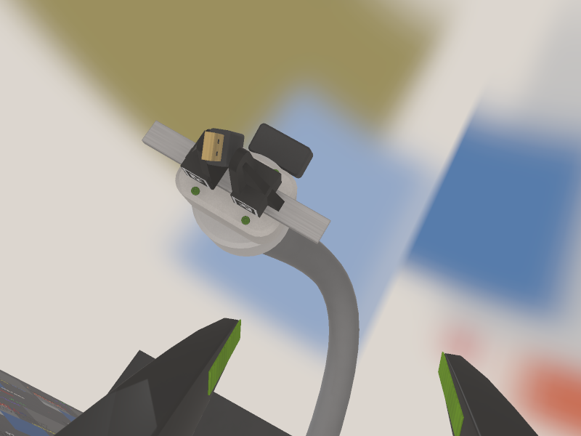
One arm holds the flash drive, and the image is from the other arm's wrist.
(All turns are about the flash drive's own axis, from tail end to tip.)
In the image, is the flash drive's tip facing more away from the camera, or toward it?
Toward

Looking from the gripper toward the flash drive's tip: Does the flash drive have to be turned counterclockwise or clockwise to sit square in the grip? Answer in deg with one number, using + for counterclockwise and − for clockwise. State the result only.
20

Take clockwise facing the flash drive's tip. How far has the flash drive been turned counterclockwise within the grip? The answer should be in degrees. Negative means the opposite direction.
20
